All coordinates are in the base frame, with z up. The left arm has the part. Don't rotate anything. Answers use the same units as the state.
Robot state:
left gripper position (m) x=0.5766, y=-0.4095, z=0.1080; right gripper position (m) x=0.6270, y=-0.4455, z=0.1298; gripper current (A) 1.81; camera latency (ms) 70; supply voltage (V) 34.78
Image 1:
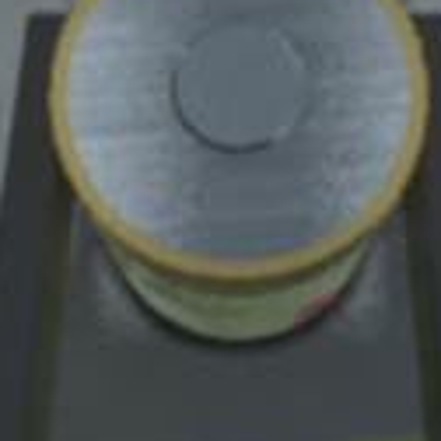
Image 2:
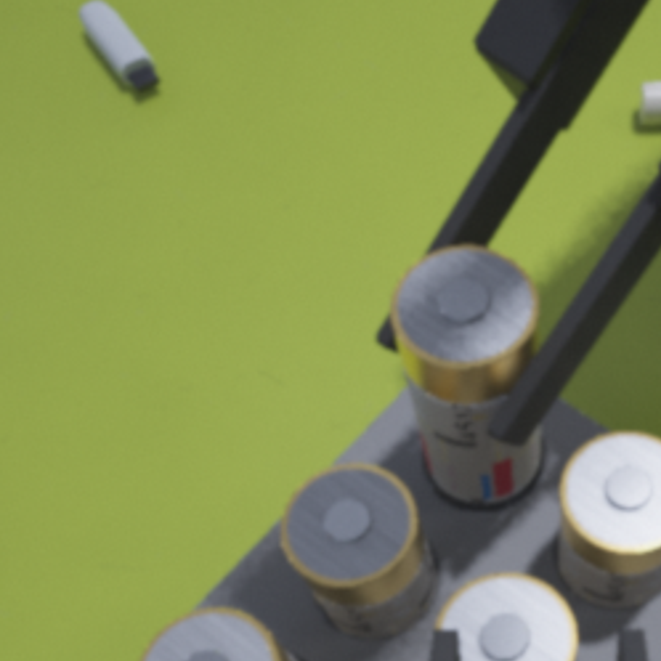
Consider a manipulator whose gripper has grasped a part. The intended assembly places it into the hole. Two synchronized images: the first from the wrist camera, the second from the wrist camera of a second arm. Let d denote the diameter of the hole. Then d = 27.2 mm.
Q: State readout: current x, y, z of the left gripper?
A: x=0.5766, y=-0.4095, z=0.1080
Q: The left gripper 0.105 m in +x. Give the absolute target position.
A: x=0.6816, y=-0.4095, z=0.1080
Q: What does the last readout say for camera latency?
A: 70 ms
